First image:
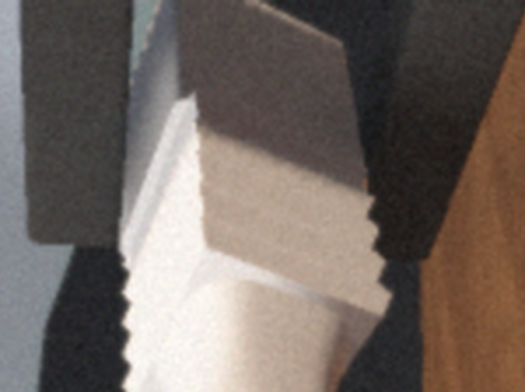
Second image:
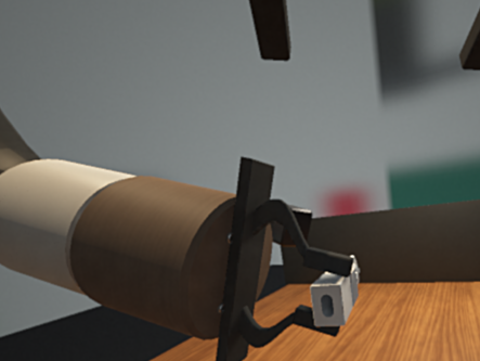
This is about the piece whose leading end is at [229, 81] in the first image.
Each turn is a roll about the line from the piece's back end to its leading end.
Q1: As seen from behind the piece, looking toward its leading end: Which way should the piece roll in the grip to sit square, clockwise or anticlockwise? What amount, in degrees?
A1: 18 degrees anticlockwise
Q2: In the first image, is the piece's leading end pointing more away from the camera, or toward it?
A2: away
